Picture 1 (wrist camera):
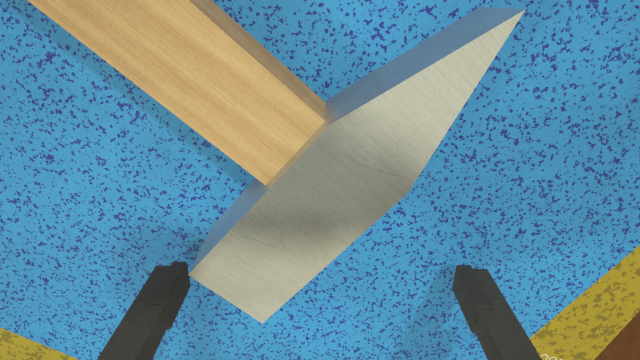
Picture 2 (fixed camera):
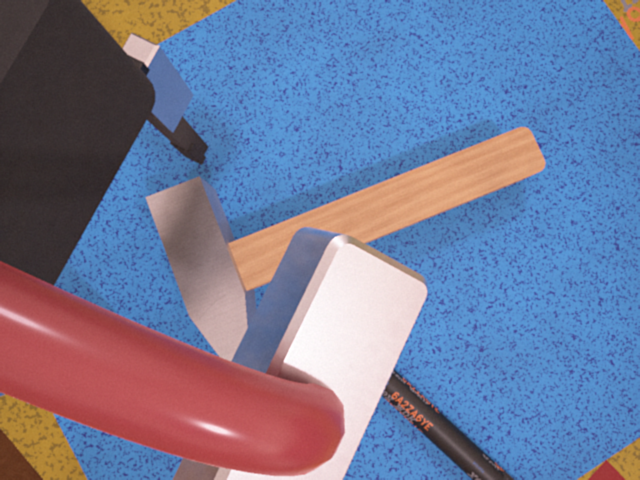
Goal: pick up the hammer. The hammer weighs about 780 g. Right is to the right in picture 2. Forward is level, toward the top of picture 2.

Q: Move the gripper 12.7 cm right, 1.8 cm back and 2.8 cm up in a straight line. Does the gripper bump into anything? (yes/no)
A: yes
